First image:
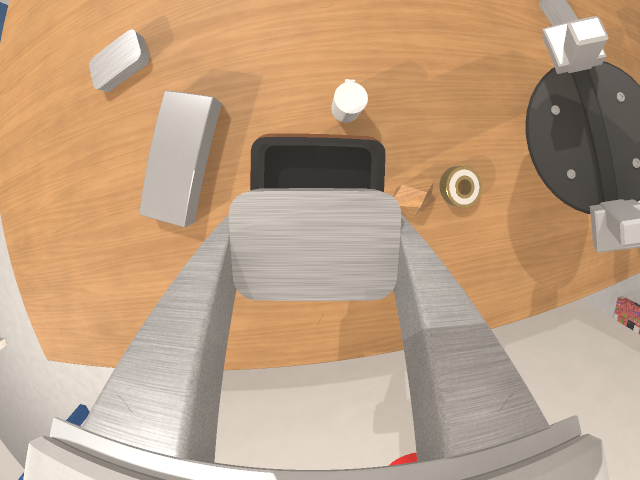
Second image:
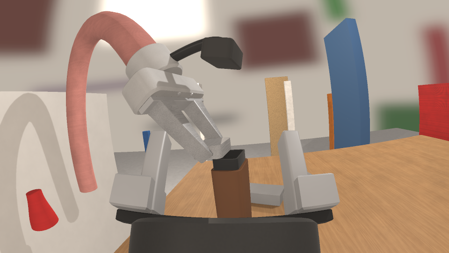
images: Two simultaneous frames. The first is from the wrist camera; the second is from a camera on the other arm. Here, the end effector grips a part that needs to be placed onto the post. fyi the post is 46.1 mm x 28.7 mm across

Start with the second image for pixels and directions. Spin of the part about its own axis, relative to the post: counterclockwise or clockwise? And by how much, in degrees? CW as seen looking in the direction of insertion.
counterclockwise, 1 deg
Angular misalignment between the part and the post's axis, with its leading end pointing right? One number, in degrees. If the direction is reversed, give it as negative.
0
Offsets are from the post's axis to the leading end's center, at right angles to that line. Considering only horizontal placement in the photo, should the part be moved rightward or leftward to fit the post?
It should be moved rightward.
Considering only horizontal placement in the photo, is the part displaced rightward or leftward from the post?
It's displaced leftward.
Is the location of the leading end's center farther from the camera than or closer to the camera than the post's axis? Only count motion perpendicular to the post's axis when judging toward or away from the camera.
farther
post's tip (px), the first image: [317, 179]
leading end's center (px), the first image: [314, 237]
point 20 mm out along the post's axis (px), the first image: [318, 180]
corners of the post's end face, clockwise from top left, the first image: [251, 137], [385, 140], [382, 222], [250, 220]
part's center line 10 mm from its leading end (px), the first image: [314, 244]
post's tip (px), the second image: [229, 154]
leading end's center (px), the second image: [213, 153]
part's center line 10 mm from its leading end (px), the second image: [212, 145]
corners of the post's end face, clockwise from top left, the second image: [211, 159], [223, 149], [245, 149], [237, 159]
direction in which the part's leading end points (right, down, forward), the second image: [0.11, 0.99, 0.09]
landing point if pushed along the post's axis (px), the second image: [213, 154]
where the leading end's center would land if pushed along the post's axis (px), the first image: [314, 237]
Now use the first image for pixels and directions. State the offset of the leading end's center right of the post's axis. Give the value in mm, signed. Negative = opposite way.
-1.0
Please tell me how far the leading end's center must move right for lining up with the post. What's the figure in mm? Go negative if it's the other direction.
1.0
